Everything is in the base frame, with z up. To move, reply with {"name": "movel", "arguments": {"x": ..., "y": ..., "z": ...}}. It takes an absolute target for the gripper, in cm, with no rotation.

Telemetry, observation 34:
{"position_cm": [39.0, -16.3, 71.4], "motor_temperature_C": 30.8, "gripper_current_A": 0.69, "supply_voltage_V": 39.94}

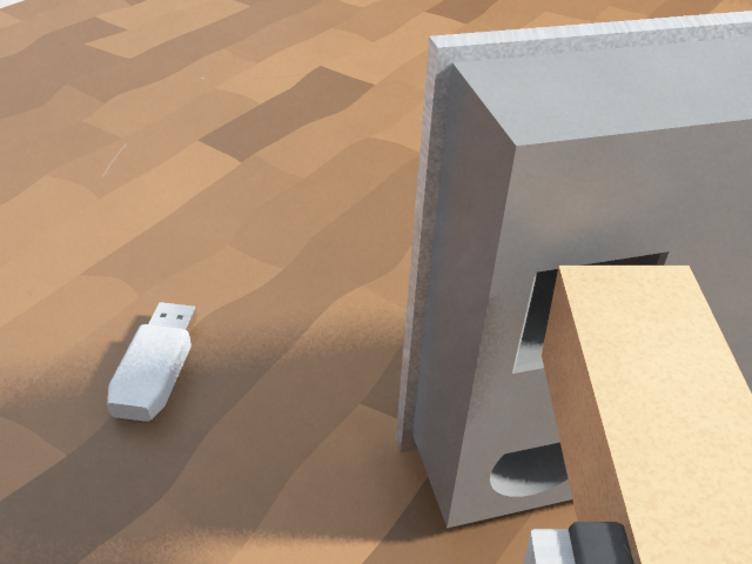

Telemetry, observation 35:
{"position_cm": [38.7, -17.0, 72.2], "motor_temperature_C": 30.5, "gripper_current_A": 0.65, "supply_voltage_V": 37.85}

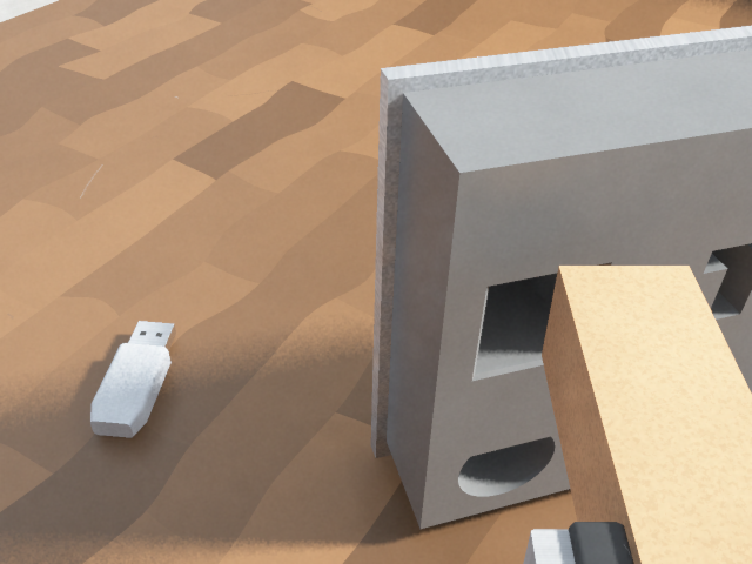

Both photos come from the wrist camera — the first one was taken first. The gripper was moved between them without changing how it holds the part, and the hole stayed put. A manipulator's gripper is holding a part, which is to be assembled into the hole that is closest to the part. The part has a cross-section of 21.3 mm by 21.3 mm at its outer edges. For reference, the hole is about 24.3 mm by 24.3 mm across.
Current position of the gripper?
[38.7, -17.0, 72.2]

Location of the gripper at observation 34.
[39.0, -16.3, 71.4]

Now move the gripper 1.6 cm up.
{"name": "movel", "arguments": {"x": 38.7, "y": -17.0, "z": 73.8}}
